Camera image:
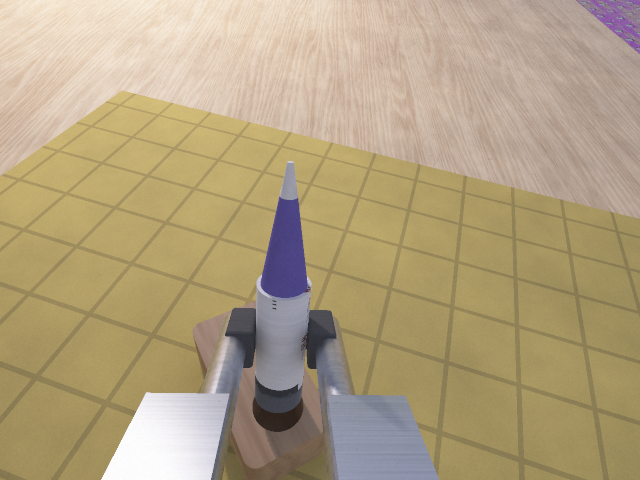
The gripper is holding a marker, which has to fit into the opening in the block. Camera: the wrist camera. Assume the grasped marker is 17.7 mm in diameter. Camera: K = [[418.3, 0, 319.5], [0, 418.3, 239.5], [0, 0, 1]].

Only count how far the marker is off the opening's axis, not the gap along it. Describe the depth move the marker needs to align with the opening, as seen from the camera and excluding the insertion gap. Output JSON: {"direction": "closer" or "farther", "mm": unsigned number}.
{"direction": "closer", "mm": 2}

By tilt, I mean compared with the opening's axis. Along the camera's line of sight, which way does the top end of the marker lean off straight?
Away from the camera

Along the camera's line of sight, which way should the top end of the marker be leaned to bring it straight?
Toward the camera
